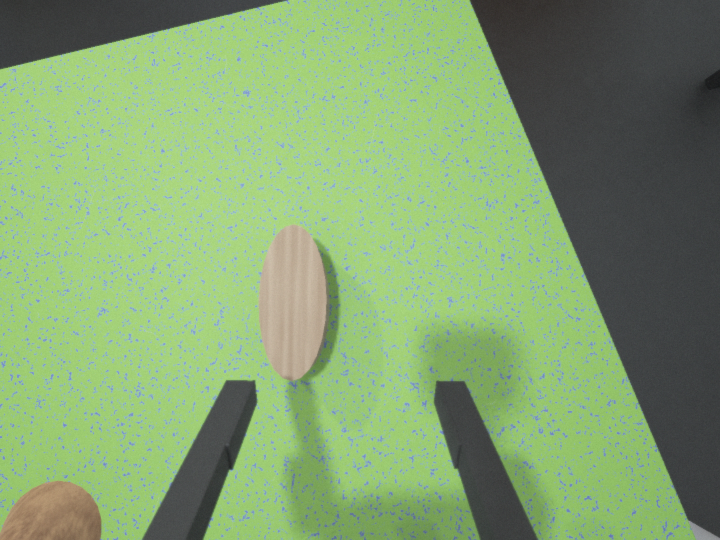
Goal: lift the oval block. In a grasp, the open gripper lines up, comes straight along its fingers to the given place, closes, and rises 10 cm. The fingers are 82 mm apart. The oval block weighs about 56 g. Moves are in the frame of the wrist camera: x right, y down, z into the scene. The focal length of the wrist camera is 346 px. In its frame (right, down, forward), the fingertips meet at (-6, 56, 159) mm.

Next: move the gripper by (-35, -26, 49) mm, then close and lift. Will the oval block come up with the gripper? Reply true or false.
true

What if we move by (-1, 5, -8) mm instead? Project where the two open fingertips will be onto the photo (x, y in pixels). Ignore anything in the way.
(249, 407) and (436, 408)

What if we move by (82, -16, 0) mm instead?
(434, 354) and (610, 355)

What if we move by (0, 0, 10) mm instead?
(262, 383) and (430, 384)

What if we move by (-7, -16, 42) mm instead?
(265, 338) and (406, 339)
